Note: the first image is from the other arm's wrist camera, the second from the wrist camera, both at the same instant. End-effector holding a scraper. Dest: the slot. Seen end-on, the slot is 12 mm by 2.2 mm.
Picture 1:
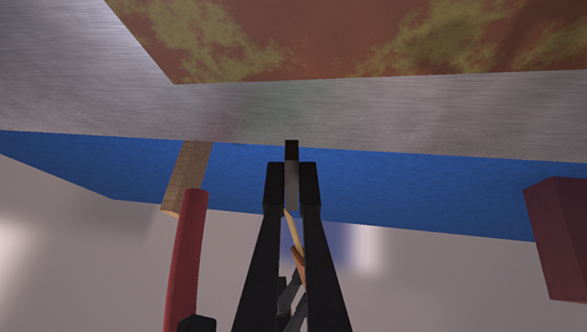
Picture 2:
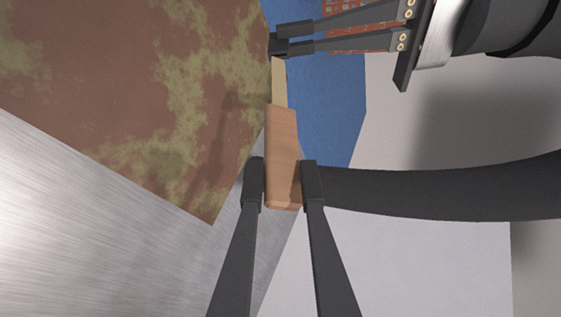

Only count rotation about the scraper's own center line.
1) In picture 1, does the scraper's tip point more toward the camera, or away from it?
toward
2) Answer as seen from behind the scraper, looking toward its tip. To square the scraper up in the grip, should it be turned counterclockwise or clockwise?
counterclockwise
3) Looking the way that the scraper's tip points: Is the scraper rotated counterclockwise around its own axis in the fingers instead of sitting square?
no
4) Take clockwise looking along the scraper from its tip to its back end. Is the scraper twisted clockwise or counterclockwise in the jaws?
counterclockwise
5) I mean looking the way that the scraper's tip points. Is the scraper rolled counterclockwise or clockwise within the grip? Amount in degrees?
clockwise, 24°
